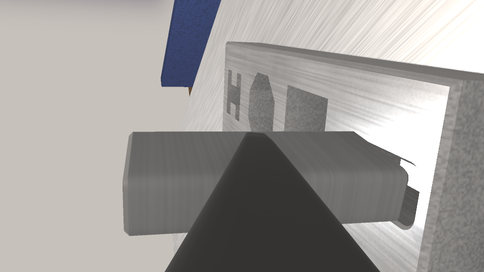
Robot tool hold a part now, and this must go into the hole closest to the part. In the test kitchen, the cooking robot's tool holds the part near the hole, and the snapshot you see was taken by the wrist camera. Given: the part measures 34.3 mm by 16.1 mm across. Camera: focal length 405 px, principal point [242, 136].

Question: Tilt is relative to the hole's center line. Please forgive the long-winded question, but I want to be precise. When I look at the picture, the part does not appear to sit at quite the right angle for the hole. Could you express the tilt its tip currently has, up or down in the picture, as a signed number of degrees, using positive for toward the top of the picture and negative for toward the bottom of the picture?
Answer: -2°
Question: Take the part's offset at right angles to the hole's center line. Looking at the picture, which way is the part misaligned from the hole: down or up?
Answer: Up
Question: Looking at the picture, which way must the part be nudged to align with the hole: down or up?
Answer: Down
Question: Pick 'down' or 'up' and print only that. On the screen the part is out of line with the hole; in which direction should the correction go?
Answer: down
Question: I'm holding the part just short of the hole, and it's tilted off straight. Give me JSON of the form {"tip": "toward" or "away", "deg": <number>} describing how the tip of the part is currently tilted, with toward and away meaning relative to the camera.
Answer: {"tip": "toward", "deg": 5}
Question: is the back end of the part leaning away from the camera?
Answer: yes
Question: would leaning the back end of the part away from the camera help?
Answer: no
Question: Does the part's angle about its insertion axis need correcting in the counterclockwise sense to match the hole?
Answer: Yes.
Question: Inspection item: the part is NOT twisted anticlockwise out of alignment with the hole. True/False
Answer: True
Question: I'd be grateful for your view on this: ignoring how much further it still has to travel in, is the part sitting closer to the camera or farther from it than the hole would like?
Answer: closer
